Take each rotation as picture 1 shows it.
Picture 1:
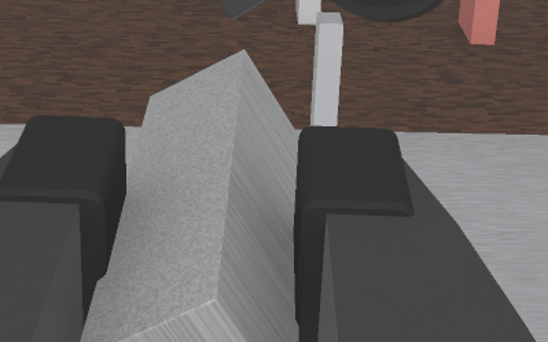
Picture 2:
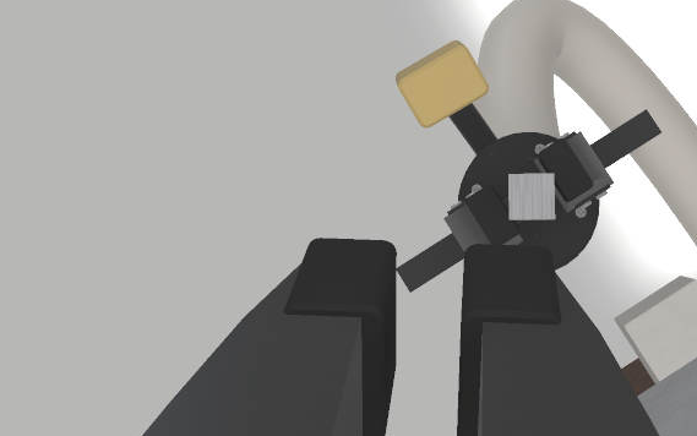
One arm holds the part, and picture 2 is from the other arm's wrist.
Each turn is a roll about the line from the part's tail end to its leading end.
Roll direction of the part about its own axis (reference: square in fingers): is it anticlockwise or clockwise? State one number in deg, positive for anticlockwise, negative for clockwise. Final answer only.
32

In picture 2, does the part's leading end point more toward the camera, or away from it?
toward

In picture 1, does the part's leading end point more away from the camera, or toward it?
away

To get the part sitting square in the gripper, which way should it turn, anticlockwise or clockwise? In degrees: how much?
clockwise, 32°
